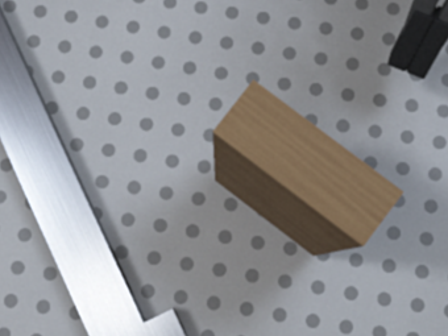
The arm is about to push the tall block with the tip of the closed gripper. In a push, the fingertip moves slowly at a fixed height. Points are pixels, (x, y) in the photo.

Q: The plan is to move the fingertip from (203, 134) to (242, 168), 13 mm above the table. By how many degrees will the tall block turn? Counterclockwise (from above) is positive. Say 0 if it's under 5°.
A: 0
